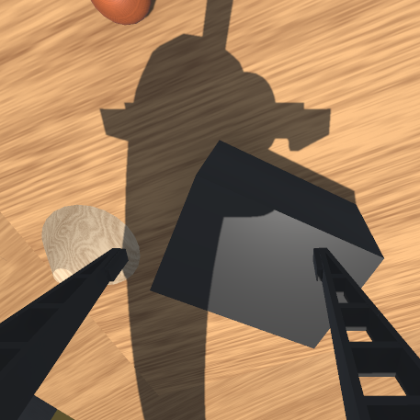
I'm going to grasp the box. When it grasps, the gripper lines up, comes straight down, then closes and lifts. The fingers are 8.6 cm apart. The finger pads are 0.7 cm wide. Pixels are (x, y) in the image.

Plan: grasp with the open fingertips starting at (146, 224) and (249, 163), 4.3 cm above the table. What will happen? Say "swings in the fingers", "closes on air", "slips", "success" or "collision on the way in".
slips
